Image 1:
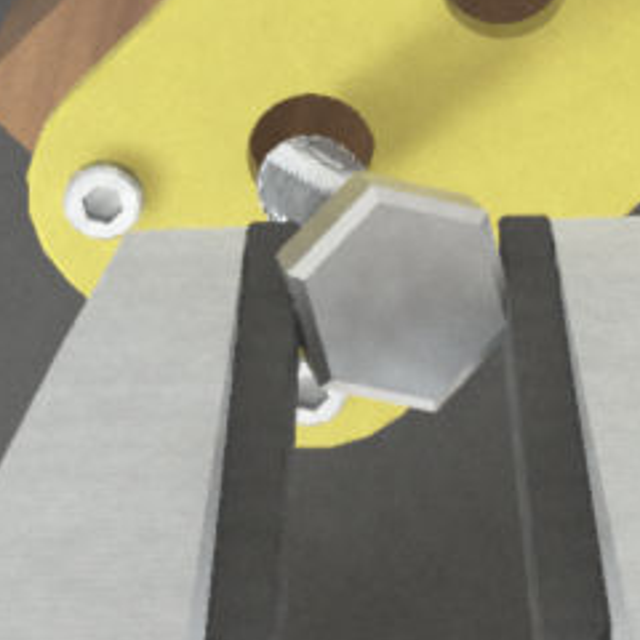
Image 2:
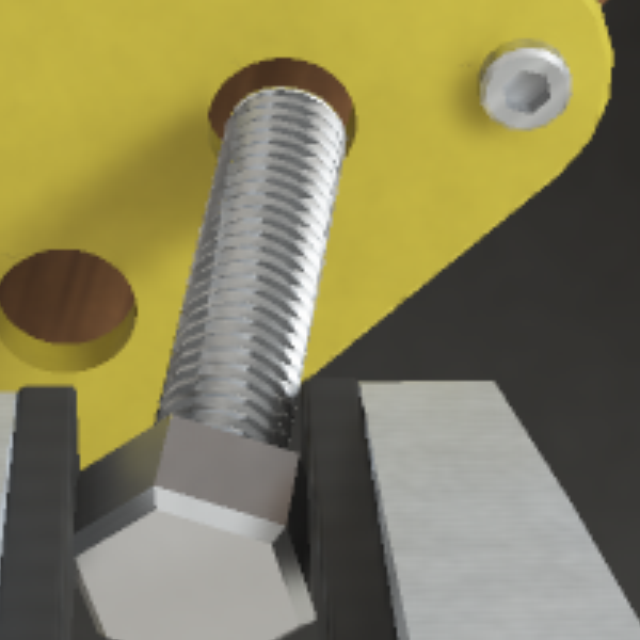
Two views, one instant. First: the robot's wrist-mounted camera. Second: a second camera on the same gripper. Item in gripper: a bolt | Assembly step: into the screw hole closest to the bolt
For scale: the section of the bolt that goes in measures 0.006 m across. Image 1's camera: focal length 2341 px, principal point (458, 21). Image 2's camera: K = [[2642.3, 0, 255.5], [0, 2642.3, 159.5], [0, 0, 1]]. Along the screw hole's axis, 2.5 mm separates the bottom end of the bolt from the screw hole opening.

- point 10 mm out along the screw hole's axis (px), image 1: (306, 220)
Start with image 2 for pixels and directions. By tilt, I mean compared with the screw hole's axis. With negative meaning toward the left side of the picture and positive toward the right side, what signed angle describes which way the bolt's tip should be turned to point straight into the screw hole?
-11°
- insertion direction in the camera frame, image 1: [-0.03, -0.30, 0.95]
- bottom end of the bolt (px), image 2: (286, 131)
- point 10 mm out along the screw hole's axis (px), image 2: (291, 223)
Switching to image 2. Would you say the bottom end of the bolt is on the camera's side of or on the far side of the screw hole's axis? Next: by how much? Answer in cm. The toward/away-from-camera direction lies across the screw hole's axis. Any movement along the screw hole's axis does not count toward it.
camera's side, 0.1 cm
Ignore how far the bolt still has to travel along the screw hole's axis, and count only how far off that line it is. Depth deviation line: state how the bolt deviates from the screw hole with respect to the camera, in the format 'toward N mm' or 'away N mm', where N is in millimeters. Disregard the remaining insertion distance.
toward 1 mm
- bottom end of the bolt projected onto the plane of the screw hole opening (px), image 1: (309, 169)
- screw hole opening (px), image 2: (281, 125)
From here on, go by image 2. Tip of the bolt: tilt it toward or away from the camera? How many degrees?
Away, 10°
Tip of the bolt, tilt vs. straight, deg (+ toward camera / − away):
10°
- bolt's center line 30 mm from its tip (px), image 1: (406, 301)
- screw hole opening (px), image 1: (311, 154)
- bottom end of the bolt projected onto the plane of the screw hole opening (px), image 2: (284, 109)
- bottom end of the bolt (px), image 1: (308, 185)
